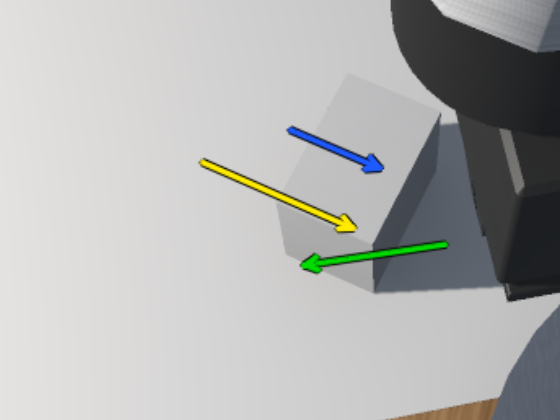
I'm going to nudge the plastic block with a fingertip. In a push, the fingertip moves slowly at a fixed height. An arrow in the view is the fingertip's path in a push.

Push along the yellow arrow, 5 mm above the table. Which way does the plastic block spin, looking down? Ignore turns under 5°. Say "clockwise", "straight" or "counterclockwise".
counterclockwise
